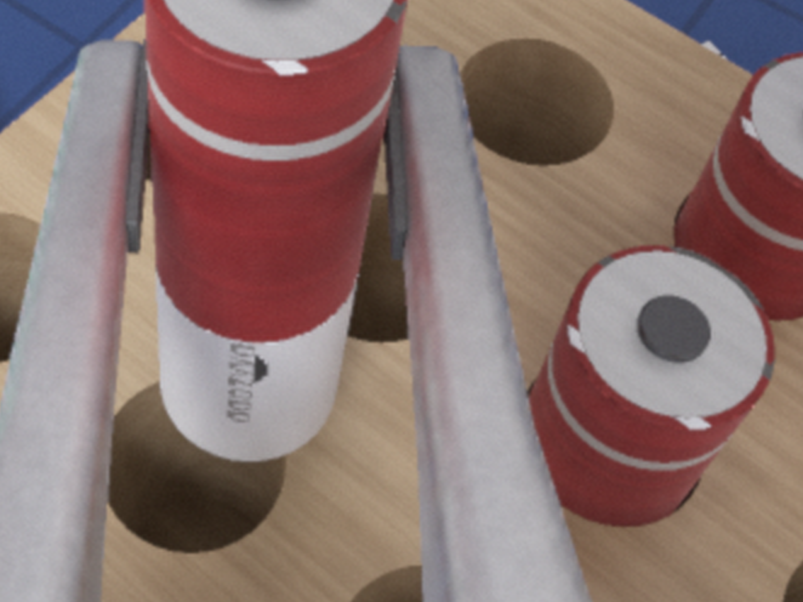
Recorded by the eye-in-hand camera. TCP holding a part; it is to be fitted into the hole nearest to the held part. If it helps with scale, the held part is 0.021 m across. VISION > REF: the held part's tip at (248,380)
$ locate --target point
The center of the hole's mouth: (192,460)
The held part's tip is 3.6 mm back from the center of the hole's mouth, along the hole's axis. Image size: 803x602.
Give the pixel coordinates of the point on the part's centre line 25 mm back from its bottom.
(256,269)
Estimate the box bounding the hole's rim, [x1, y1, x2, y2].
[99, 375, 285, 553]
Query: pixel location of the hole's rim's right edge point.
(285,459)
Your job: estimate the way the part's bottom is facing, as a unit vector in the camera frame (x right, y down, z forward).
[-0.02, 0.59, 0.81]
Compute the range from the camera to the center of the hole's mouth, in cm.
16.7 cm
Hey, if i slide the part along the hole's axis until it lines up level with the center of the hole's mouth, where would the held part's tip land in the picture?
(248,392)
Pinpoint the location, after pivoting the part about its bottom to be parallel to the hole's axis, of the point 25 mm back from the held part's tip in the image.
(251,277)
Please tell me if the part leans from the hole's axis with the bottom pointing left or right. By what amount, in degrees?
1.3 degrees left
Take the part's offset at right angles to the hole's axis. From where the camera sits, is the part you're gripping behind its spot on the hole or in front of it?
Behind
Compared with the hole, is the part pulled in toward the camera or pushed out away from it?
Pushed out
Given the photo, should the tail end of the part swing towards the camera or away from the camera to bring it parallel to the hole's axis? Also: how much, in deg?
2.1 degrees towards
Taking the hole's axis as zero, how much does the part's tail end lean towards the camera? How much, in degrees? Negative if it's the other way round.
-2.1
